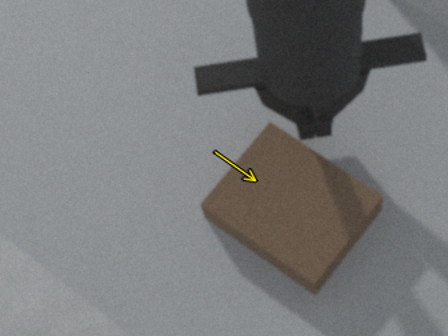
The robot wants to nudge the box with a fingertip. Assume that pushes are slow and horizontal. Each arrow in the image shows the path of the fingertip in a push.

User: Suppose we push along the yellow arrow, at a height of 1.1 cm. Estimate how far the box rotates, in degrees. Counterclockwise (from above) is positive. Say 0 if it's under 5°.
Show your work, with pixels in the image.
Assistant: The push goes from [215, 152] to [255, 180].
In the image, it goes mostly right.
The center of mass is at [292, 207].
The push's line passes through the center of mass.
Pushing right, through the center of mass, slides it with almost no turn.
Answer: 0
